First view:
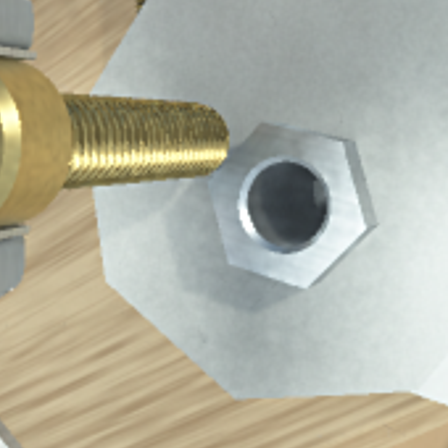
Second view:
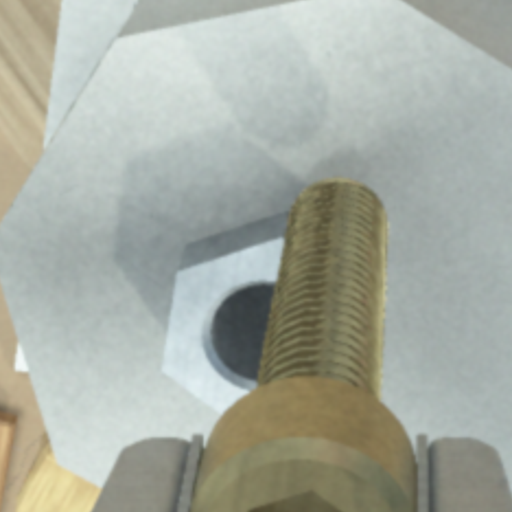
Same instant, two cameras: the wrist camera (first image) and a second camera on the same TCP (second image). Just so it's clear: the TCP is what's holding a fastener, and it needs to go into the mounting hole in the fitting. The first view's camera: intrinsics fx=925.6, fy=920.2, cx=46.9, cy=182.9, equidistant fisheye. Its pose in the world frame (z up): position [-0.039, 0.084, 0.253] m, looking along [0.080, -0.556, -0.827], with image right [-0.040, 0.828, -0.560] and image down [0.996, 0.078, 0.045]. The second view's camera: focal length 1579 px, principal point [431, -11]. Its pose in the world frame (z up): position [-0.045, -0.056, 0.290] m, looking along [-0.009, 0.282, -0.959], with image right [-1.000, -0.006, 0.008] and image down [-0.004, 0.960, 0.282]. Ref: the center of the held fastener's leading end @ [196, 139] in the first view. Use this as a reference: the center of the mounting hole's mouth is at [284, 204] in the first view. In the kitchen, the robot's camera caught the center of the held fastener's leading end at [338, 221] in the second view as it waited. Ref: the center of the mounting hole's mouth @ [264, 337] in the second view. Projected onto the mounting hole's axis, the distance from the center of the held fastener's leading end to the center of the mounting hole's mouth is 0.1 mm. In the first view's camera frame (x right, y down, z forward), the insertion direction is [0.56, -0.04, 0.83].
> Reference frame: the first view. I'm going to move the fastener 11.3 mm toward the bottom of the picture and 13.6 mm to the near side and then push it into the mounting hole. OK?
Yes. It's already straight, so go ahead.
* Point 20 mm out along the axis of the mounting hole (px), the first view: [234, 214]
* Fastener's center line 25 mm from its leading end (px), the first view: [118, 140]
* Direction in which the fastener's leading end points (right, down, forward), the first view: [0.56, -0.04, 0.83]
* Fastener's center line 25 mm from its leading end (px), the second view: [326, 325]
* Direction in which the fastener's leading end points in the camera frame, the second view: [-0.01, -0.28, 0.96]
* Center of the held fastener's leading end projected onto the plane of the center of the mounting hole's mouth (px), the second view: [338, 221]
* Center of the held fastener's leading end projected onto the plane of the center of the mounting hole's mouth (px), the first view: [197, 139]
